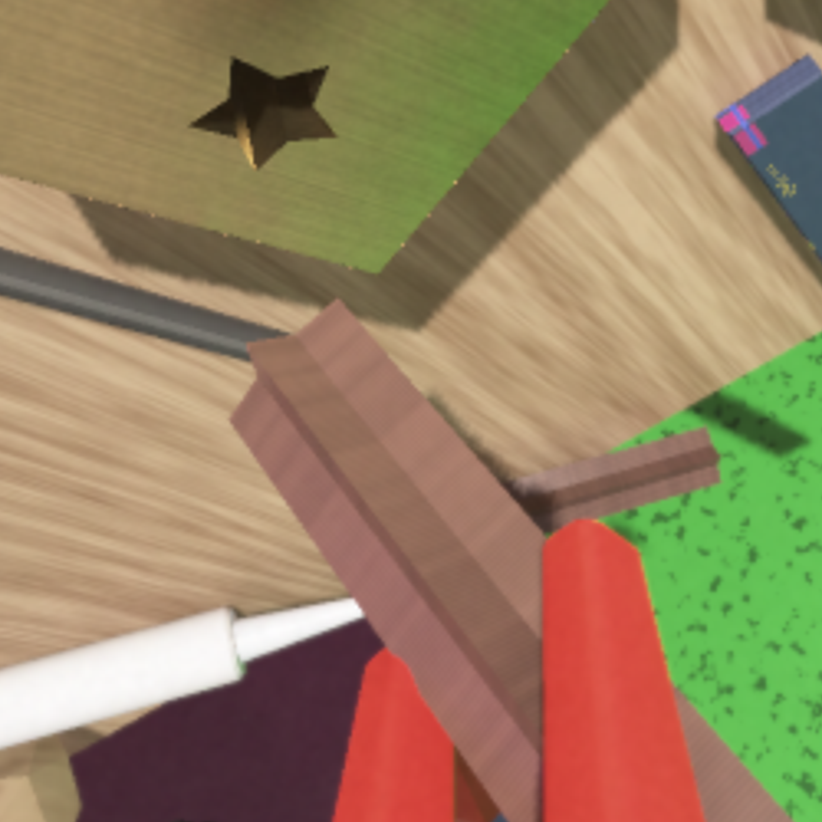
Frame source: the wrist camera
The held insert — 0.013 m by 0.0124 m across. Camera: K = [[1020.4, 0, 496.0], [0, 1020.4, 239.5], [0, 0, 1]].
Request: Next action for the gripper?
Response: Swing the held insert's tail end 22° to the left and 3° further from the camera, pivoting on its tip. Roll it 15° clockwise, as seen from its tail end. Shift the held insert 1.7 mm to the right and 4.4 mm nearer to the camera. Then slide it straight in.
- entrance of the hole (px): [269, 112]
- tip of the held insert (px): [298, 365]
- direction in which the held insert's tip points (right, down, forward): [-0.61, -0.57, 0.55]
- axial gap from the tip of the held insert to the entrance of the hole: 25.8 mm
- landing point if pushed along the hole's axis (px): [257, 150]
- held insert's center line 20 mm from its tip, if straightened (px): [343, 601]
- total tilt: 22°
